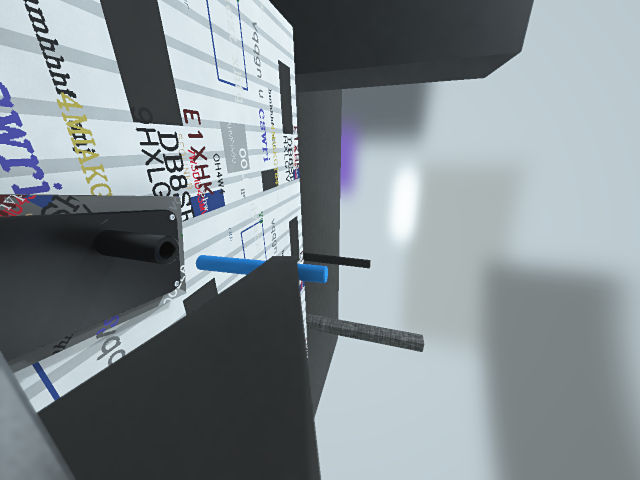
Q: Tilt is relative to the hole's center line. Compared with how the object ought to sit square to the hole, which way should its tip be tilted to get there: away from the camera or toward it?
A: Away from the camera
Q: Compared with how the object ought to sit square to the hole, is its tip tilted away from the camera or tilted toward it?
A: Toward it
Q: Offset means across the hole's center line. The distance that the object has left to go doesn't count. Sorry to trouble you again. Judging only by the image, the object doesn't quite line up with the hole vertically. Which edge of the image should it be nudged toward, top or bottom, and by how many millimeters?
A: Top, 3.9 mm
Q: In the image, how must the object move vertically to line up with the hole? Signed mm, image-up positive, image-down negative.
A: +3.9 mm
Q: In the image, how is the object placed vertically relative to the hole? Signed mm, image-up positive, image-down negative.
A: -3.9 mm
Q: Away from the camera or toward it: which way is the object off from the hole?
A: away
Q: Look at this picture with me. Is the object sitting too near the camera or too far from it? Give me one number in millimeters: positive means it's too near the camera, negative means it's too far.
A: -9.1 mm
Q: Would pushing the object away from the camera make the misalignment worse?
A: Yes
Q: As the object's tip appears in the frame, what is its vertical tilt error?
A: Tip tilted down
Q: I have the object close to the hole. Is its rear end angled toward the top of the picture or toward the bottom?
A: Top
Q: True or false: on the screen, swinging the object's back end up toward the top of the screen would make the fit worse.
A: True
